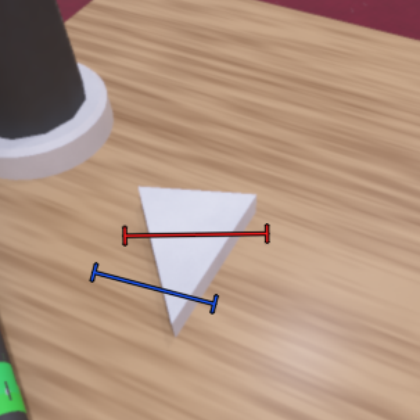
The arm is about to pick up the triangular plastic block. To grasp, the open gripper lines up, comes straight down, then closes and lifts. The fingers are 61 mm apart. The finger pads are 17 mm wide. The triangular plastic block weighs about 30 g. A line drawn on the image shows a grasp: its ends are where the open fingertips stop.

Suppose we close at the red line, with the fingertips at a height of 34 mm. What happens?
The fingers miss it, and close on air.
